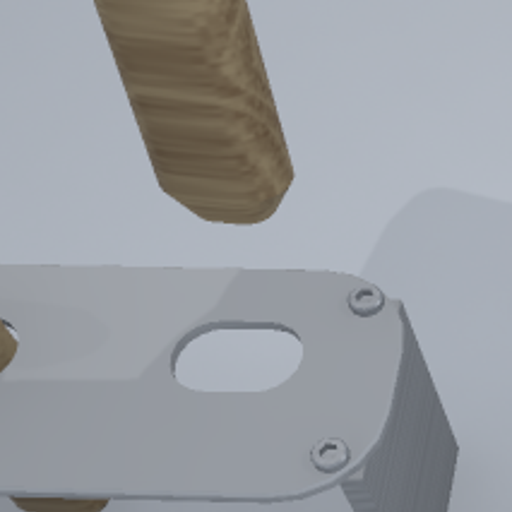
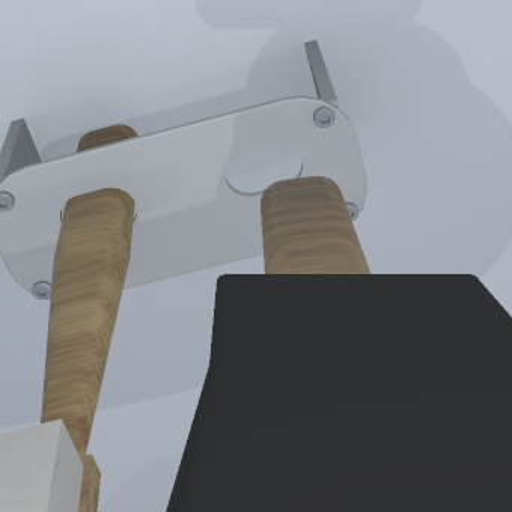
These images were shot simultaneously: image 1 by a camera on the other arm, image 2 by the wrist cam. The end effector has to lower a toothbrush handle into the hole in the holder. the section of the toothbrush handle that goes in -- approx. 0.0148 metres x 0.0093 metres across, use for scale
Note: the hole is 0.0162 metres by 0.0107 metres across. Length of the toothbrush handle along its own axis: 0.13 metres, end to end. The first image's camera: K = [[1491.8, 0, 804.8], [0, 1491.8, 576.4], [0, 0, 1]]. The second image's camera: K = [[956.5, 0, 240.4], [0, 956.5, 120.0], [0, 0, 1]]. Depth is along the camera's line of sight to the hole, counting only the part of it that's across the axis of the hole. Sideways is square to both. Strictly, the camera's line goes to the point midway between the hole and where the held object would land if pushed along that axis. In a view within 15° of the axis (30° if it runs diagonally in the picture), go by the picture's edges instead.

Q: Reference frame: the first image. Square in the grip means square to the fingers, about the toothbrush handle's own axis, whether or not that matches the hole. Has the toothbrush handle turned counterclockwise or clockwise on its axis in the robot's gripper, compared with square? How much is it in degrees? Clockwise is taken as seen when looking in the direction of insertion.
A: counterclockwise, 8°
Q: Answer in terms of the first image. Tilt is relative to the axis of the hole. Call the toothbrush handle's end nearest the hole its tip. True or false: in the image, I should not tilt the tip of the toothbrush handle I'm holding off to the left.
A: True
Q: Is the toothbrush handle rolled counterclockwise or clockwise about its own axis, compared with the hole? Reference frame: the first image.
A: clockwise
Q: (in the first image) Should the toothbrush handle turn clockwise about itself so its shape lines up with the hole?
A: no
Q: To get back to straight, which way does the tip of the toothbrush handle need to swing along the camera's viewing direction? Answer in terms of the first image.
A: Away from the camera
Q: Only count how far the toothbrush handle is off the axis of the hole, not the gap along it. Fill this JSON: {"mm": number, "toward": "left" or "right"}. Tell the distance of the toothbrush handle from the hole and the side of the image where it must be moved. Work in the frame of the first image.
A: {"mm": 7.8, "toward": "left"}
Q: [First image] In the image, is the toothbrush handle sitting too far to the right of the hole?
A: Yes
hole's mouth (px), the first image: x=236, y=356
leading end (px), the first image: x=236, y=209
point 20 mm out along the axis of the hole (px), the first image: x=173, y=244
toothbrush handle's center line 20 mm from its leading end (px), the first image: x=182, y=38
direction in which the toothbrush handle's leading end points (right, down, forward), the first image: [0.00, 0.68, 0.73]
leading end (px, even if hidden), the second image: x=300, y=196
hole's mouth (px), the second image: x=263, y=170
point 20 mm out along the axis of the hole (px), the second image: x=272, y=222
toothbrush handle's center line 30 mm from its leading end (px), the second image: x=312, y=253
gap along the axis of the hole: 20.9 mm
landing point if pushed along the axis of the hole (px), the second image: x=288, y=144
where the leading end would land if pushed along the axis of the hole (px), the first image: x=295, y=328
